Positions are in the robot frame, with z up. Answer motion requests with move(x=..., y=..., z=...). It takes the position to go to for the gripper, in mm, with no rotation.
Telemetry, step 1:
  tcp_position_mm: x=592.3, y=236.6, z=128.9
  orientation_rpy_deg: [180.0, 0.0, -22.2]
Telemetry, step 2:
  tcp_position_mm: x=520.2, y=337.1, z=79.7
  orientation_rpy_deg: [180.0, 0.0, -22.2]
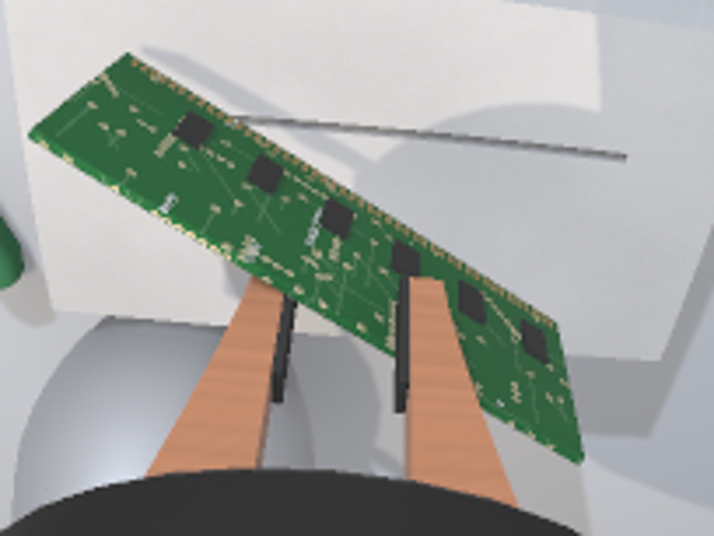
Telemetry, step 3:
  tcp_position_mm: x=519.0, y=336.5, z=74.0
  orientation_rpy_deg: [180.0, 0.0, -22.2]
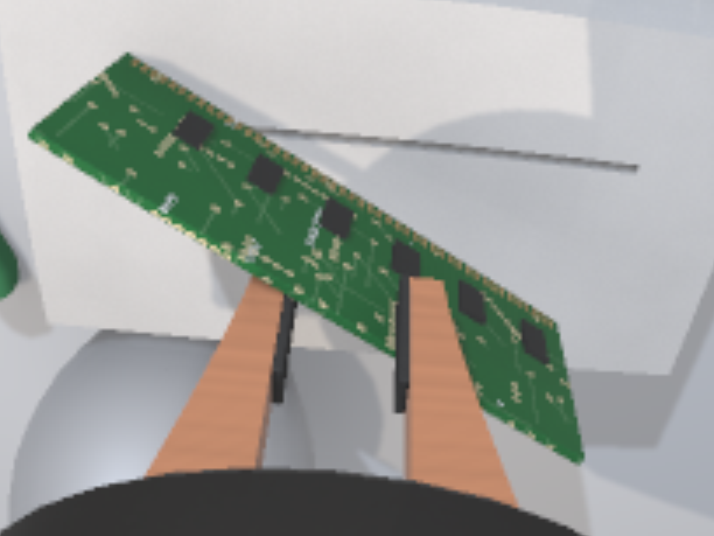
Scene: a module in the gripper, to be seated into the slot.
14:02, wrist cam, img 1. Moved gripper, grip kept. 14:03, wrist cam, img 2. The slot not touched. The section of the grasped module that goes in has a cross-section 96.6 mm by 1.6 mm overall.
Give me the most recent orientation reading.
[180.0, 0.0, -22.2]

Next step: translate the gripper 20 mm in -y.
move(x=519.0, y=316.5, z=74.0)

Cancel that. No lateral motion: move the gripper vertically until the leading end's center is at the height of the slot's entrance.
move(x=519.0, y=336.5, z=67.7)
